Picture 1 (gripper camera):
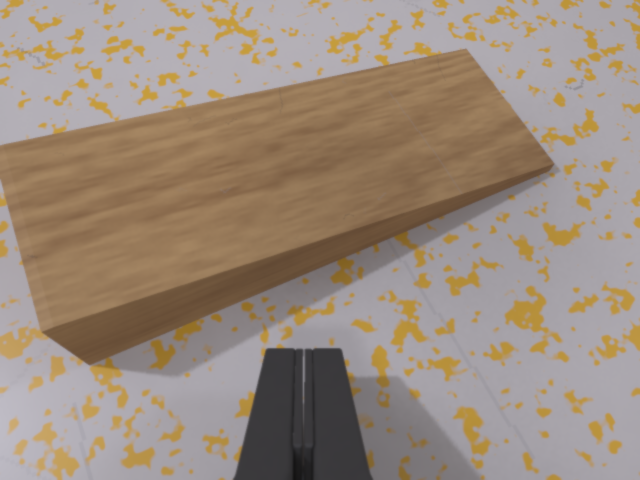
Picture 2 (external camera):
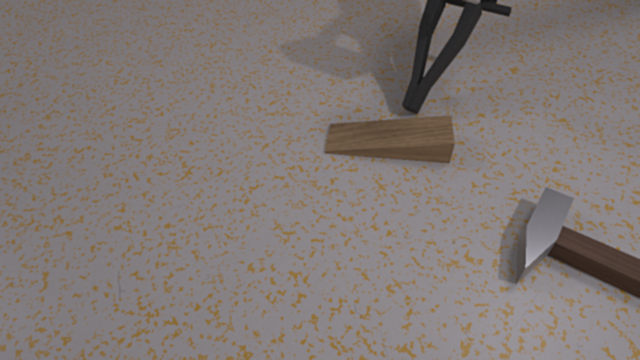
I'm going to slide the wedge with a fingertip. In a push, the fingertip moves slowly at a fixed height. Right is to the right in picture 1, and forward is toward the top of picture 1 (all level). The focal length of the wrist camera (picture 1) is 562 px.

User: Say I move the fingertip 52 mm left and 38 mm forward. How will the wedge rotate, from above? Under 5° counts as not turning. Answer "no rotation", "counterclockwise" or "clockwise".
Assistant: clockwise

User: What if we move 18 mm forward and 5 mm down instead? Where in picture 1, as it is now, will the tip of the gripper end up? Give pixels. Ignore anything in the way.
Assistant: (304, 306)

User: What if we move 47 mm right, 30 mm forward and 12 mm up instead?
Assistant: (561, 215)

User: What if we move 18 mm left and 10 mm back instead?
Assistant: (198, 456)
